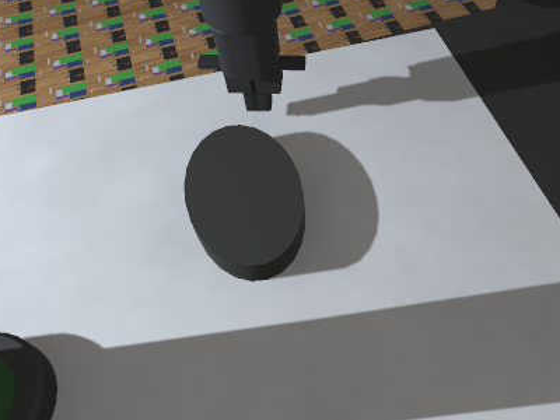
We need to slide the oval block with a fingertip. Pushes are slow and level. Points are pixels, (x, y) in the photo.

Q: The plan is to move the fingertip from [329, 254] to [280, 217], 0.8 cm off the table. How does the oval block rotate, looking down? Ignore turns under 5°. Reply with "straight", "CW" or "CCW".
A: straight
